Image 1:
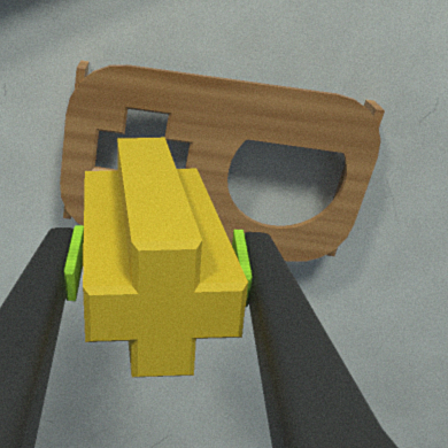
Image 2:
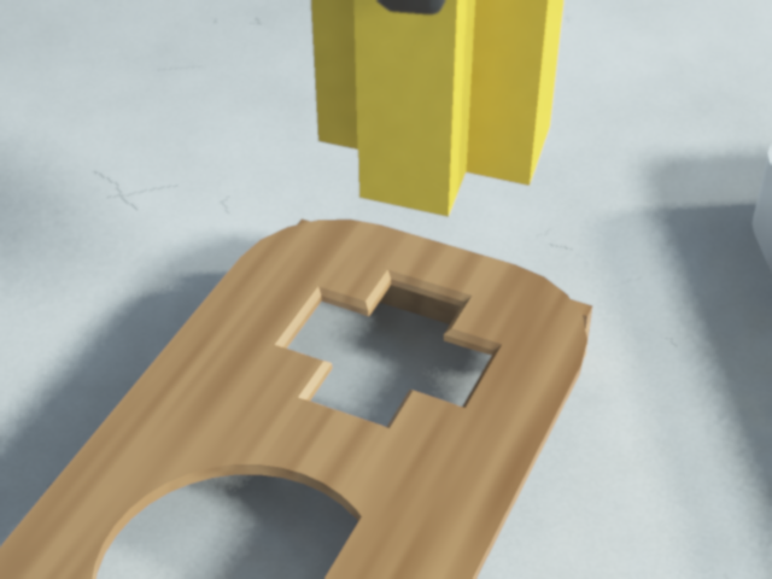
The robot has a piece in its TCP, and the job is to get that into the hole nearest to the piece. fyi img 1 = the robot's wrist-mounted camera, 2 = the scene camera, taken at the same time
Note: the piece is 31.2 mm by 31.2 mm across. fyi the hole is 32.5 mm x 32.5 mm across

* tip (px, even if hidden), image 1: [140, 189]
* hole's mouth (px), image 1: [141, 156]
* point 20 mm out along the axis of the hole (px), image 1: [139, 179]
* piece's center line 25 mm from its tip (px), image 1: [147, 227]
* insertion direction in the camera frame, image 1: [0.08, -0.47, 0.88]
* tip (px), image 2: [434, 140]
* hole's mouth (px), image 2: [388, 344]
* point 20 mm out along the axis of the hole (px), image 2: [389, 253]
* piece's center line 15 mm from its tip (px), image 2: [436, 59]
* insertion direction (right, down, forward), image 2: [0.00, 0.75, 0.67]
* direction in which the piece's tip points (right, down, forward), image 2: [0.01, 0.66, 0.75]
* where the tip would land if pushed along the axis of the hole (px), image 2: [427, 358]
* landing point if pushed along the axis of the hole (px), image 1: [145, 137]

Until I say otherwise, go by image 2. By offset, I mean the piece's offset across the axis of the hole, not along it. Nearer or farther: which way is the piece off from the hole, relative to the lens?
Nearer

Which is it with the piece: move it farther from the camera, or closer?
Move it farther from the camera, 3.1 mm.

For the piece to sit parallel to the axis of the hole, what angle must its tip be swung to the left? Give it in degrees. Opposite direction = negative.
0

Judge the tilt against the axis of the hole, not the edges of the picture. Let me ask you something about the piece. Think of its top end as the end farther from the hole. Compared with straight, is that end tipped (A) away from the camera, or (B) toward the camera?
B

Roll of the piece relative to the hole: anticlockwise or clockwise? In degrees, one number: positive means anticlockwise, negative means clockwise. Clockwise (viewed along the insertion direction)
8

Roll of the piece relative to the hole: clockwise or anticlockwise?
anticlockwise
